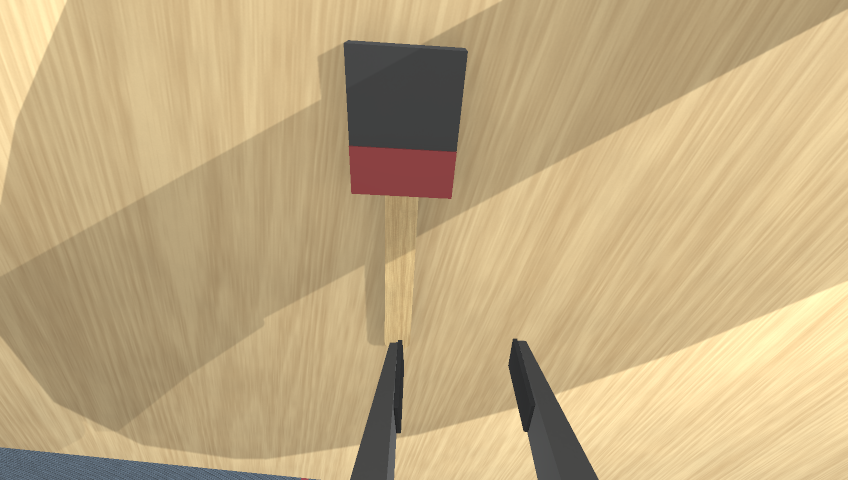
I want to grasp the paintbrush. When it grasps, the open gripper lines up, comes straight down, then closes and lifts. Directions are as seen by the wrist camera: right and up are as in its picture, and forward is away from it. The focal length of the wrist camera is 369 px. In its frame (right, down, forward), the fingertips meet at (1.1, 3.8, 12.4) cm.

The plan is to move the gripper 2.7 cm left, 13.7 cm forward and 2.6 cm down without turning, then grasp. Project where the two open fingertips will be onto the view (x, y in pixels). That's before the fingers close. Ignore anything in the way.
(376, 330) and (427, 329)

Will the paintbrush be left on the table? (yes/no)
no

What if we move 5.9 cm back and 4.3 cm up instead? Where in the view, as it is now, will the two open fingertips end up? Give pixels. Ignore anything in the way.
(384, 211) and (588, 208)

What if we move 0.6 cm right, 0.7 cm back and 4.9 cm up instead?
(422, 204) and (535, 203)

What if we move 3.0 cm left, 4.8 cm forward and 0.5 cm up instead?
(344, 310) and (421, 309)

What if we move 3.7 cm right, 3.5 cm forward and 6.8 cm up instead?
(494, 172) and (577, 170)
